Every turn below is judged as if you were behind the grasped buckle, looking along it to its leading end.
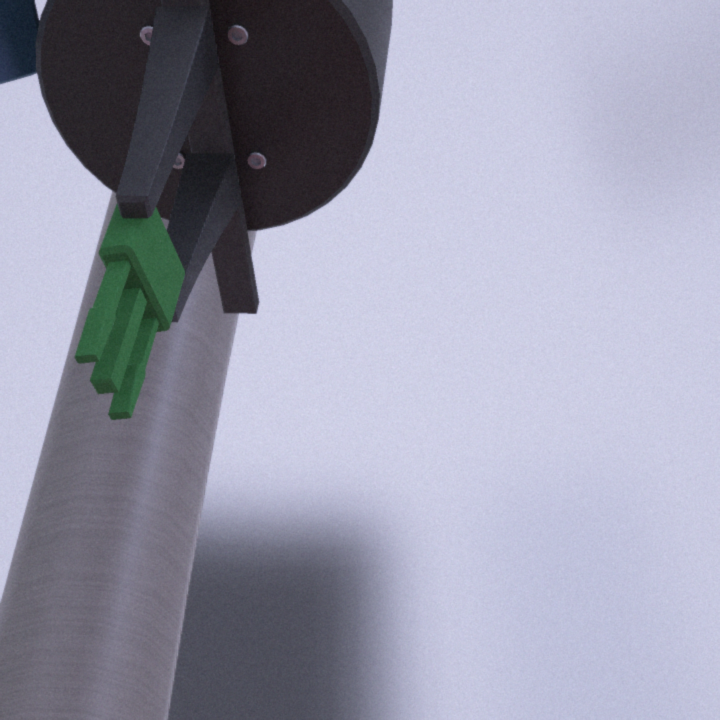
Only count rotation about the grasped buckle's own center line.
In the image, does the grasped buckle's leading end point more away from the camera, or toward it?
toward

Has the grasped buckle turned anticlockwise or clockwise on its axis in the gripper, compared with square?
clockwise

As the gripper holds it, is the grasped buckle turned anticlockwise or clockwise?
clockwise
